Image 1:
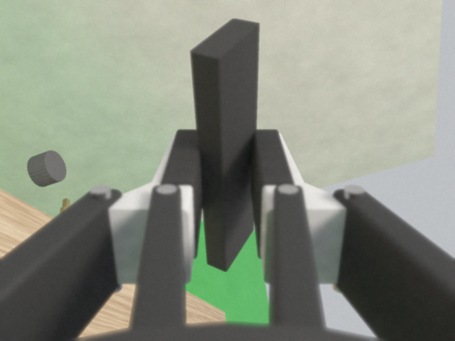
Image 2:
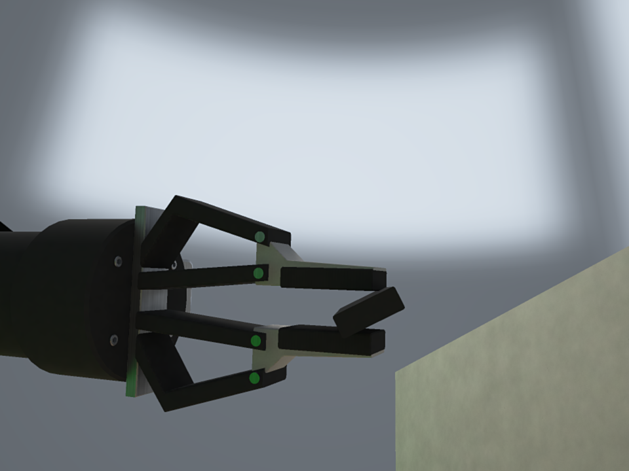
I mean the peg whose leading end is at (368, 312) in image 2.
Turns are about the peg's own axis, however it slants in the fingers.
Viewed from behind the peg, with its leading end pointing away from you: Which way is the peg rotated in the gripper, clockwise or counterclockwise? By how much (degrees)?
28° clockwise
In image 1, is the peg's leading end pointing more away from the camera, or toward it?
Away
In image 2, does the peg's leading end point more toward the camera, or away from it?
Toward
